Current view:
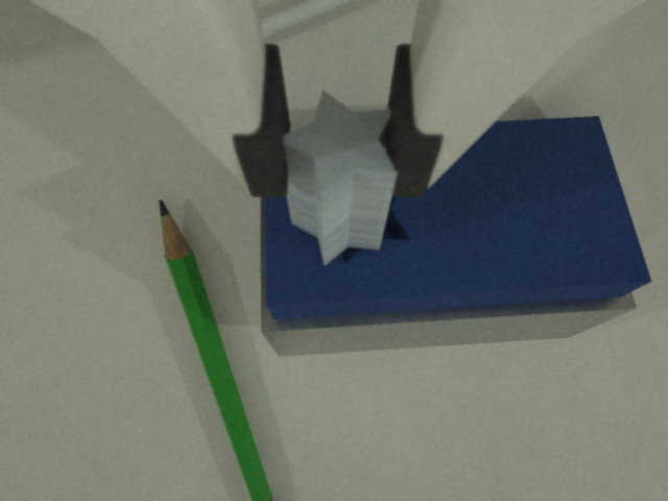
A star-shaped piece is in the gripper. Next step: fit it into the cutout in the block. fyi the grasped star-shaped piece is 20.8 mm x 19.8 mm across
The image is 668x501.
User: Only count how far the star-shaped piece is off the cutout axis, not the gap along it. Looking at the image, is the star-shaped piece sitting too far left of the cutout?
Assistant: Yes

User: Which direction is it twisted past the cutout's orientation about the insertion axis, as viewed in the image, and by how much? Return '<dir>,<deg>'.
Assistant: clockwise,4

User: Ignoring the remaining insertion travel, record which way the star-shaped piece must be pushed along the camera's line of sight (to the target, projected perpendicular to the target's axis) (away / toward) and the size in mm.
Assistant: Away, 4.1 mm

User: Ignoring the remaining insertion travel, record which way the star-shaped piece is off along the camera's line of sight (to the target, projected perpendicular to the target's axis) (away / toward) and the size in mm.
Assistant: Toward, 4.1 mm
